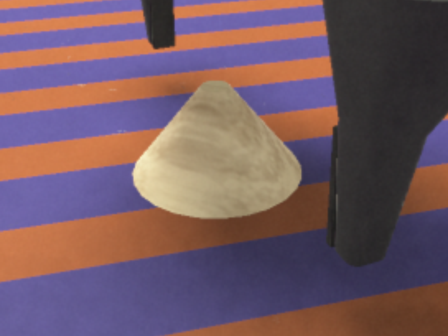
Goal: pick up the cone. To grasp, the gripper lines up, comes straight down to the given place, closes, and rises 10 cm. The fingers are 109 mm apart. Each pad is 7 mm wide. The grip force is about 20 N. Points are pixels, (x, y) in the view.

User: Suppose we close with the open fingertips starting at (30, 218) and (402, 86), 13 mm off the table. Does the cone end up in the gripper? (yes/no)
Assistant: no
